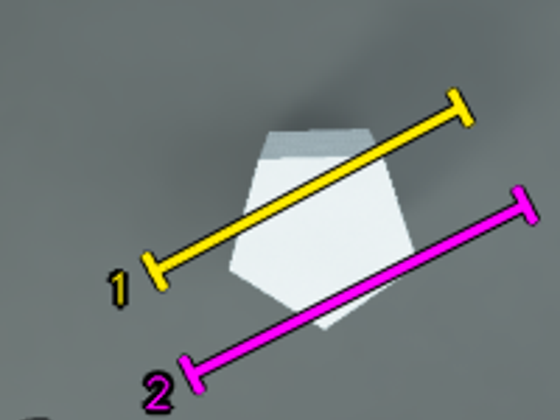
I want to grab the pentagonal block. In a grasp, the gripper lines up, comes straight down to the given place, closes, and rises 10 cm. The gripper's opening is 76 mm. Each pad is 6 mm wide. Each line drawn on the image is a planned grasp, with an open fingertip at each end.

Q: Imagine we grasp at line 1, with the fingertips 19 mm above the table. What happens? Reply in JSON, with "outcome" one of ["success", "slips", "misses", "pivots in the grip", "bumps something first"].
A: {"outcome": "success"}
